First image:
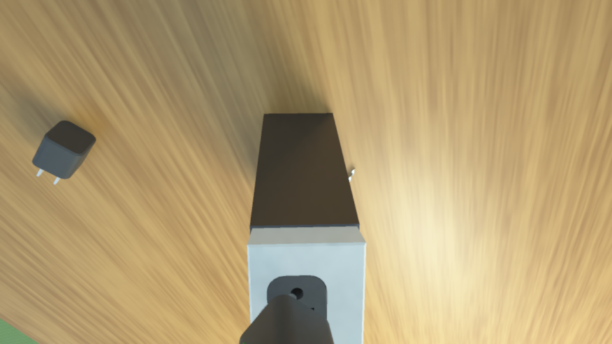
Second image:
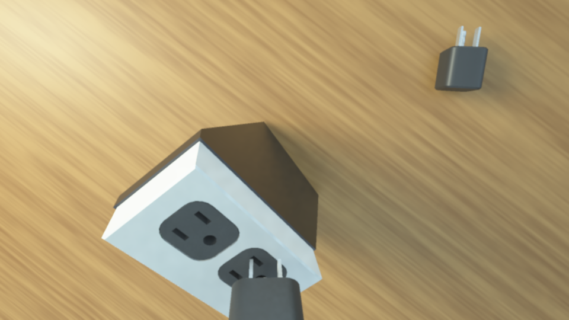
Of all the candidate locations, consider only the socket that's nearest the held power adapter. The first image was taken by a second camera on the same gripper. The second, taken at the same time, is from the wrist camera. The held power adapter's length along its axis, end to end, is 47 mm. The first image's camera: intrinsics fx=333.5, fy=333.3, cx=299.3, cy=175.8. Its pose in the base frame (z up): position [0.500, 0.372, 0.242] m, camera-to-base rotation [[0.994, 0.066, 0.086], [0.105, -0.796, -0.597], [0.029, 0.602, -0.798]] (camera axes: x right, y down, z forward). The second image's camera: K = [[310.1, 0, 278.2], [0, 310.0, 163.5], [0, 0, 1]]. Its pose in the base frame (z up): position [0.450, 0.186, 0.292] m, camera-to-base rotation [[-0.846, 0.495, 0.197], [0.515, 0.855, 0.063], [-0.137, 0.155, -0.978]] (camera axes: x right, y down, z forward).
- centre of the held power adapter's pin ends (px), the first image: (282, 307)
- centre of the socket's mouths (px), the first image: (297, 305)
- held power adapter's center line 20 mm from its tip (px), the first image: (284, 339)
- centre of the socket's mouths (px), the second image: (253, 273)
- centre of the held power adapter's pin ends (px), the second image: (265, 271)
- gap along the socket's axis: 2 mm
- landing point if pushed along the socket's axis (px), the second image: (264, 267)
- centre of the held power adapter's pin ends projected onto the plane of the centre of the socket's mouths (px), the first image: (282, 304)
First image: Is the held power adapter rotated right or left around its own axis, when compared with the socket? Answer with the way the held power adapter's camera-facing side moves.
right
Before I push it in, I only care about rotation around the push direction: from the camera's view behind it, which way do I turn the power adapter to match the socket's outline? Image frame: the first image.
Counterclockwise
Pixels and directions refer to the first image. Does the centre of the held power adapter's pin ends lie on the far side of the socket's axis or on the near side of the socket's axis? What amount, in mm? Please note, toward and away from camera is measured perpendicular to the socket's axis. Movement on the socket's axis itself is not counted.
near side, 1 mm
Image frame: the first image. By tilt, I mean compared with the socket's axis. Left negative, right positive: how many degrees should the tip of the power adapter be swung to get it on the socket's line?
4°
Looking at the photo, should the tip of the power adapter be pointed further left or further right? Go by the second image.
It should be pointed further left.
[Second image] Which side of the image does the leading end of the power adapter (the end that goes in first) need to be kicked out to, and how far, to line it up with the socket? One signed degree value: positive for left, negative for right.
5°
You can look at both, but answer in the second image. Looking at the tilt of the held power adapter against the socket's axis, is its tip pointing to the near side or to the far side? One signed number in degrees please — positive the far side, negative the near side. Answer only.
1
